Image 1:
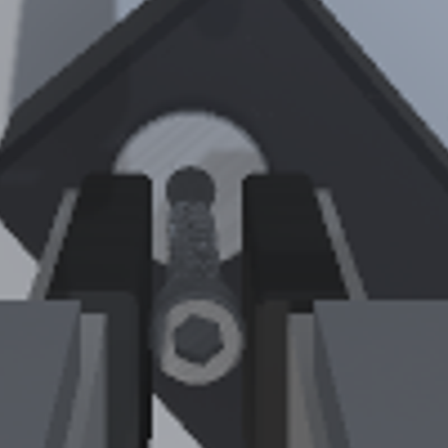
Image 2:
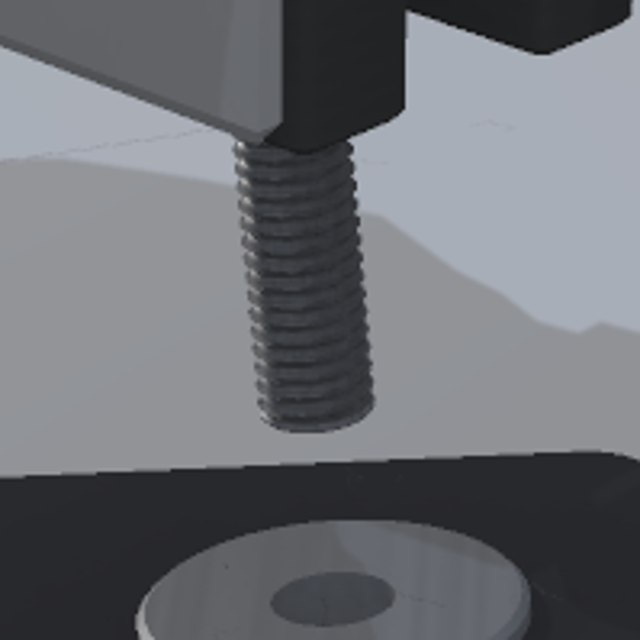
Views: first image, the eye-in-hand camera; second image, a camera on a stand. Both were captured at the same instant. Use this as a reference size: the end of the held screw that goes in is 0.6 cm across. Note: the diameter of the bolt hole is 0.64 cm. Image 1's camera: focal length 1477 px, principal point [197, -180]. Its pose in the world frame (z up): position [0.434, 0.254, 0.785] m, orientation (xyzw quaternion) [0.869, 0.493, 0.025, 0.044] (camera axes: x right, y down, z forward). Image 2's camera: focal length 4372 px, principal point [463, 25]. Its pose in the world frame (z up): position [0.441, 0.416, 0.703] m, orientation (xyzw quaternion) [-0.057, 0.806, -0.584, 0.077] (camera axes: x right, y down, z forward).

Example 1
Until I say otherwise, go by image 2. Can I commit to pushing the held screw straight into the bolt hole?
Yes. It's lined up and straight, so slide it straight in.
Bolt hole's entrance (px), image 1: [190, 191]
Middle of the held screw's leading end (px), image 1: [190, 223]
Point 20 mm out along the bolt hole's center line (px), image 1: [189, 254]
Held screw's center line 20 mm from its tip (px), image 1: [194, 294]
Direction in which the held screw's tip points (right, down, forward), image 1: [-0.03, -0.10, 0.99]
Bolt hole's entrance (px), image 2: [333, 598]
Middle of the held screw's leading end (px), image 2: [317, 410]
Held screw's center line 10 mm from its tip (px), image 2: [300, 224]
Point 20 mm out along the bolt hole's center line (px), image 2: [306, 227]
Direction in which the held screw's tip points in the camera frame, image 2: [0.07, 0.94, 0.33]
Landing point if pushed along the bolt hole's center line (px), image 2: [330, 598]
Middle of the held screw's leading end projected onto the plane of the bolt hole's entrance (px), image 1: [190, 192]
